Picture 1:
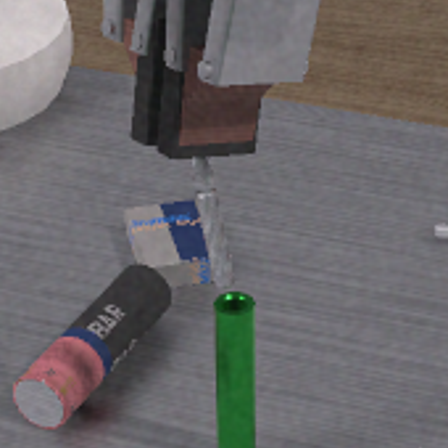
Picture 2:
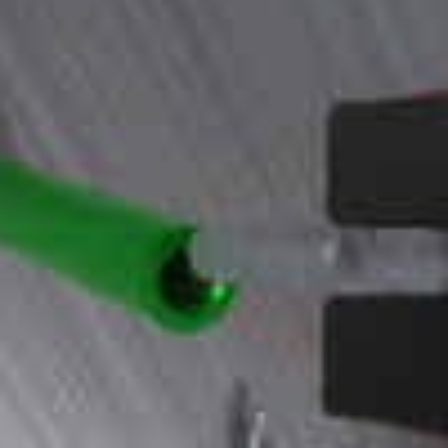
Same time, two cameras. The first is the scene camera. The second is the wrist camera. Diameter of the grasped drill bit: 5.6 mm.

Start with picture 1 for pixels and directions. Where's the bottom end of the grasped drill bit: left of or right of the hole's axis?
Left
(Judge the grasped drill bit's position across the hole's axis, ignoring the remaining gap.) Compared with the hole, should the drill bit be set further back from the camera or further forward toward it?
Further forward
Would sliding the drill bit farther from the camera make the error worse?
Yes
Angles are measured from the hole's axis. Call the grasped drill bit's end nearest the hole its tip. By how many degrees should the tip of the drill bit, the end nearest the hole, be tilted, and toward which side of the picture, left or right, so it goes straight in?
10° to the left
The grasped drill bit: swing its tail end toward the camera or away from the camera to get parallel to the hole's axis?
Toward
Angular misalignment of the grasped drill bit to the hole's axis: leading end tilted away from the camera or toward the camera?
Toward
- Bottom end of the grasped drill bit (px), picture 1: (225, 284)
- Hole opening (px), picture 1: (234, 303)
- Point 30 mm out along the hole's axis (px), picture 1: (233, 208)
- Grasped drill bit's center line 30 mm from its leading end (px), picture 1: (203, 185)
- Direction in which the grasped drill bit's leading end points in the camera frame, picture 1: [0.20, 0.81, 0.55]
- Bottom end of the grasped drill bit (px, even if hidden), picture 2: (212, 252)
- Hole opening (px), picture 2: (191, 279)
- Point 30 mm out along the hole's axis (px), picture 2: (360, 351)
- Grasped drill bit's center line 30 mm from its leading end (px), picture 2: (367, 258)
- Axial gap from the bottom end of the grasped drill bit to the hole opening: 4.4 mm
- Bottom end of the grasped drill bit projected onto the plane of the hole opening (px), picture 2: (191, 244)
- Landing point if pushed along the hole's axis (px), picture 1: (225, 297)
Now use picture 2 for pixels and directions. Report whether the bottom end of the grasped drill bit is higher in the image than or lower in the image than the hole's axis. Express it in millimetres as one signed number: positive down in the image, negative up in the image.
-3.3
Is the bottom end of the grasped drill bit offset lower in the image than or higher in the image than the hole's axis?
Higher
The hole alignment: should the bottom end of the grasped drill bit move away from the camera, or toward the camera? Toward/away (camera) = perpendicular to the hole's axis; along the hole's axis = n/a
Away
